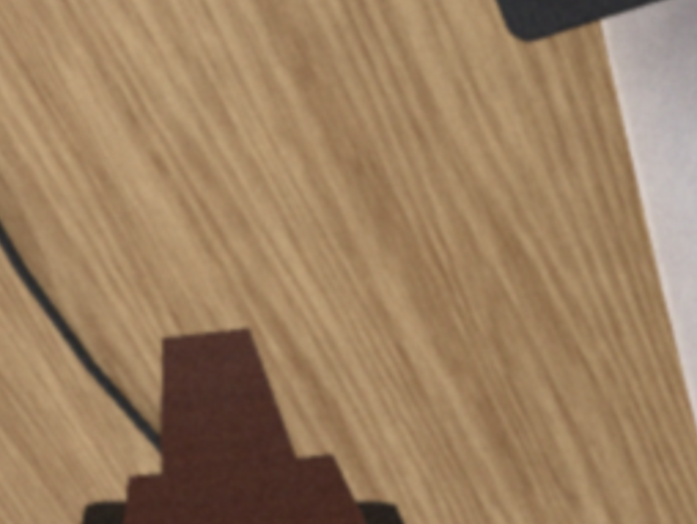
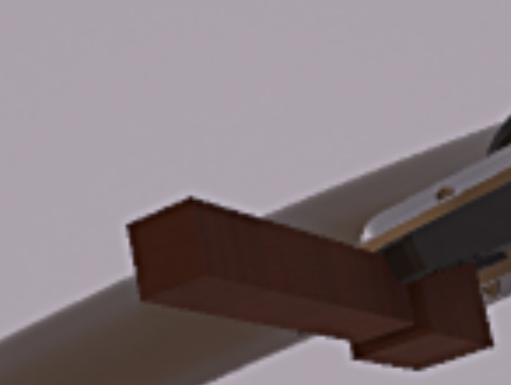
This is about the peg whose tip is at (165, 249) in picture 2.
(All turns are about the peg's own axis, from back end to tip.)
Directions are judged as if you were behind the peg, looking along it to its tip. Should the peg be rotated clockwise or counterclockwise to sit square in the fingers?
clockwise
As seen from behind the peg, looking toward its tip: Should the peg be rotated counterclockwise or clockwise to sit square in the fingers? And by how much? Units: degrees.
clockwise, 6°
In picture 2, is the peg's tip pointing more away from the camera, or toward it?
toward
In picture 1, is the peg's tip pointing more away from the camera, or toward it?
away
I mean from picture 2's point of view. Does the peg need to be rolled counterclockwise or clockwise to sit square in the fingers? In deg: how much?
counterclockwise, 6°
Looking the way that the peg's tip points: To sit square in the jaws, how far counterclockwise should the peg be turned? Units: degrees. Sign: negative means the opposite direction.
-6
